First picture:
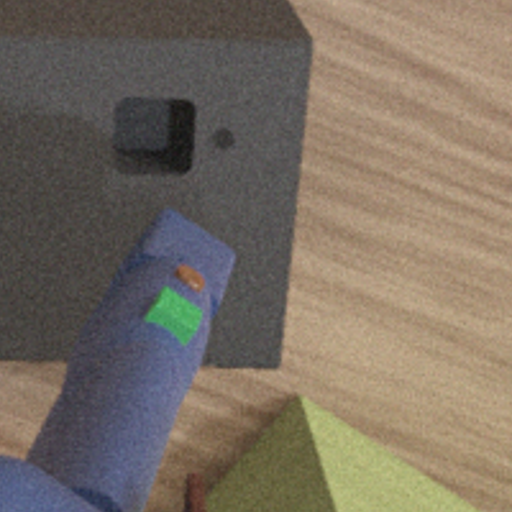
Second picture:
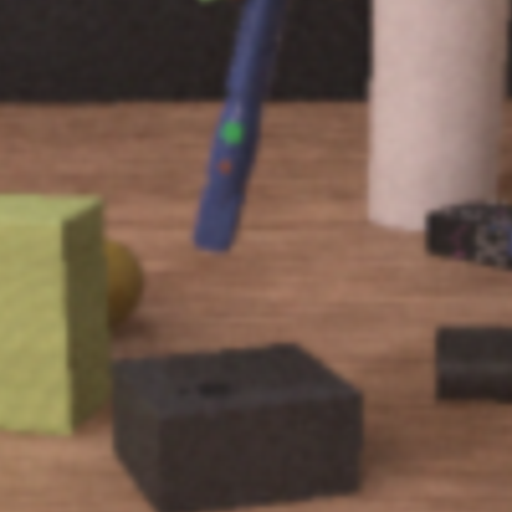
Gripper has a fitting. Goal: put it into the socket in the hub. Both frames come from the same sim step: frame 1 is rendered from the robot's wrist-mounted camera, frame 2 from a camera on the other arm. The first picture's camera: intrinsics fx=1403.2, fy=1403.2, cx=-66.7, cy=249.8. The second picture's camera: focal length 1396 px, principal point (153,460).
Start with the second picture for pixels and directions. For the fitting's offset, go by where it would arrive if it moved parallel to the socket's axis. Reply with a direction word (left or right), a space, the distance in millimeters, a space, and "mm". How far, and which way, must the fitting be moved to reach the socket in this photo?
right 1 mm
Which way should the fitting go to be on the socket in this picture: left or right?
right
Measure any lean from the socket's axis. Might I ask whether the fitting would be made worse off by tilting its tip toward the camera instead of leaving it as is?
Yes
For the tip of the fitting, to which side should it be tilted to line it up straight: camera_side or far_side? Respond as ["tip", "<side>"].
["tip", "far_side"]
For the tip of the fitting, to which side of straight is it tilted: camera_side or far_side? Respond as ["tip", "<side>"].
["tip", "camera_side"]
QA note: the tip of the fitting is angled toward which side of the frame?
Left
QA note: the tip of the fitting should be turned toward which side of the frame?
Right
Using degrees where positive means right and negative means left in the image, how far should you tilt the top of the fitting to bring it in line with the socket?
-13°
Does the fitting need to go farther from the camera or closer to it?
Closer to the camera, by 1 mm.
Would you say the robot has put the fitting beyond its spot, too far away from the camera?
Yes
